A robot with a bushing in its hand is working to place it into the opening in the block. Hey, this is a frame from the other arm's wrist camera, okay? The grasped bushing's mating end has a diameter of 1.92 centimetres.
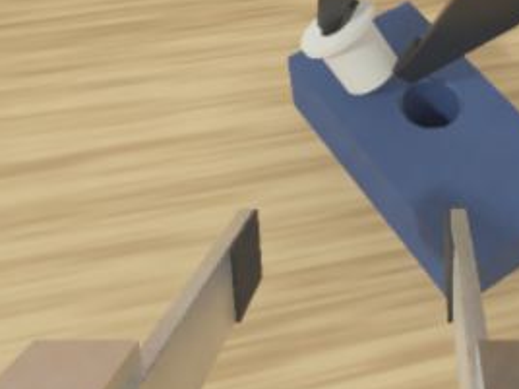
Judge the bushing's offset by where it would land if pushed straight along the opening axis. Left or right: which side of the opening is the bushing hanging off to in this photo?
left
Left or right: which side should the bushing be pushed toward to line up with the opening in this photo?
right
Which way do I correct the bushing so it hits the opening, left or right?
right
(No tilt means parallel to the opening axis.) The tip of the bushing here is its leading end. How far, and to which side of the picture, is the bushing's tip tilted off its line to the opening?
32.0° to the right
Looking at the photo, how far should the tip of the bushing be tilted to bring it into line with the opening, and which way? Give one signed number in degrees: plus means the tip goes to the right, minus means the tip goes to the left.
-32.0°
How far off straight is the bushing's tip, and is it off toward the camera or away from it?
11.8°, toward the camera
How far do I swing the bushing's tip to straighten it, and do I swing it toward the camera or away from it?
11.8°, away from the camera
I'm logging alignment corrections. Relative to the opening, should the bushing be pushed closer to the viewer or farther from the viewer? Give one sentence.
It should be pushed closer to the viewer.
